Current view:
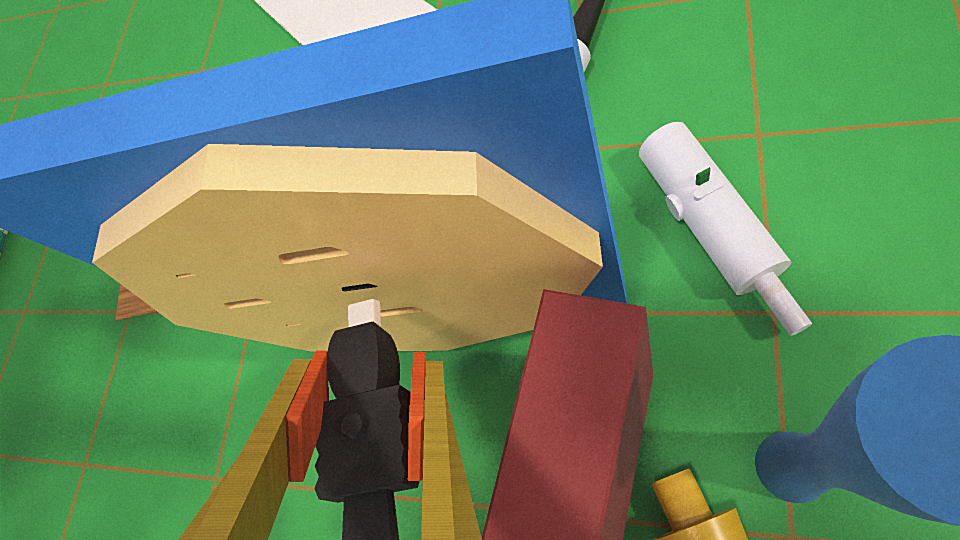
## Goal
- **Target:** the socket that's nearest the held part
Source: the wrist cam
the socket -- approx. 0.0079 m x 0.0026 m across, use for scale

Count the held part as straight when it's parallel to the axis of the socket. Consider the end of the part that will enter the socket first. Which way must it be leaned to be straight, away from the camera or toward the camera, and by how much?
Toward the camera, 8°
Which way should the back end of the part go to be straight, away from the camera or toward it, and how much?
Away from the camera, 8 degrees.
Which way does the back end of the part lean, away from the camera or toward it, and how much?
Toward the camera, 8 degrees.
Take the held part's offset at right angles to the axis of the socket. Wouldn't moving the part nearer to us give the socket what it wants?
No
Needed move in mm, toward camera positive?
-1.3 mm
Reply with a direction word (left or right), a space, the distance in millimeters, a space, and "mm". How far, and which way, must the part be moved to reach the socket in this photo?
left 1.0 mm
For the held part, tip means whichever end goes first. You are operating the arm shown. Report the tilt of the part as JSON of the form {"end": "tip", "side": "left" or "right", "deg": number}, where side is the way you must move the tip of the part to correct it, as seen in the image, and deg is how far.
{"end": "tip", "side": "right", "deg": 4}
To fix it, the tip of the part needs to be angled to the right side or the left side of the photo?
It needs to be angled to the right side.
